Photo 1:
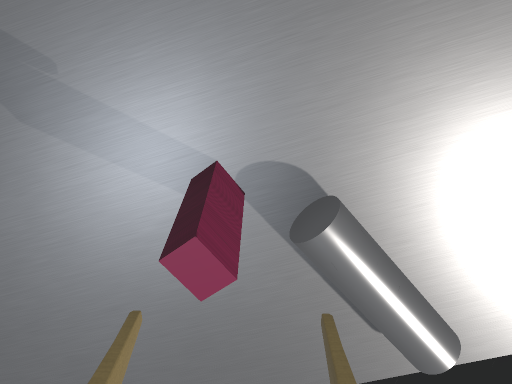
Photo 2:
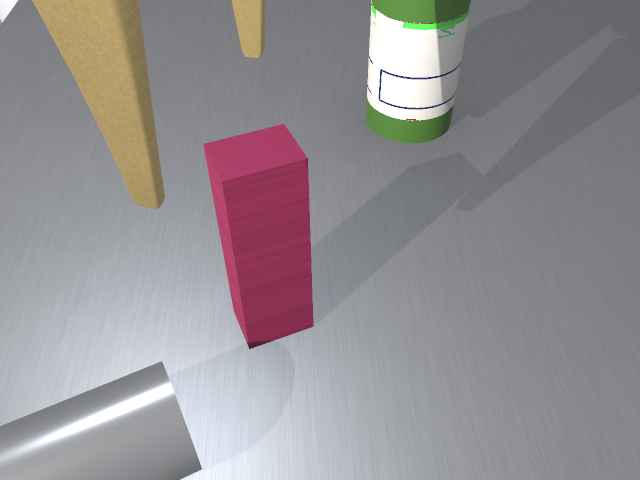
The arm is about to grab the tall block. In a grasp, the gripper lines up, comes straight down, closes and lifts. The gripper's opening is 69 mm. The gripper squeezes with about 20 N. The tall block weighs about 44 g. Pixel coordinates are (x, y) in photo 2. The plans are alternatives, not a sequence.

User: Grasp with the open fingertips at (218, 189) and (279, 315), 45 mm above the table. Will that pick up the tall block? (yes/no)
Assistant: yes

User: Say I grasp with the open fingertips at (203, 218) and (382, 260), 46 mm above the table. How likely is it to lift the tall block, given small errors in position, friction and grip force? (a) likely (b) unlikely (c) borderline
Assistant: c

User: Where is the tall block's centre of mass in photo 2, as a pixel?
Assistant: (265, 246)

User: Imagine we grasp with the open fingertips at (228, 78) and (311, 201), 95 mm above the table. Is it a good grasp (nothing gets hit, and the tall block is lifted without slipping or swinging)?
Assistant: No

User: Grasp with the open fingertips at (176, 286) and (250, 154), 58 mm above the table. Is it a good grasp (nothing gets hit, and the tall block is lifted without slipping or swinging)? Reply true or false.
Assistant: false

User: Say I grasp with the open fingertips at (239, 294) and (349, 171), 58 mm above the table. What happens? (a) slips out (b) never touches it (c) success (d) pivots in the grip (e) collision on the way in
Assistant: a

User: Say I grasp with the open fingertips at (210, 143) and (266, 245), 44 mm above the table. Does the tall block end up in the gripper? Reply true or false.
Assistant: false

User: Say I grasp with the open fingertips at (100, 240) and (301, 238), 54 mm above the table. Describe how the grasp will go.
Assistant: A finger hits the tall block on the way in.

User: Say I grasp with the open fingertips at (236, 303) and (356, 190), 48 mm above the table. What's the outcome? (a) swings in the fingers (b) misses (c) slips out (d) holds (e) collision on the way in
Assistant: c

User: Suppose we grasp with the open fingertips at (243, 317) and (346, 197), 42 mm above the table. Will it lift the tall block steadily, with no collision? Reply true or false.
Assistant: false
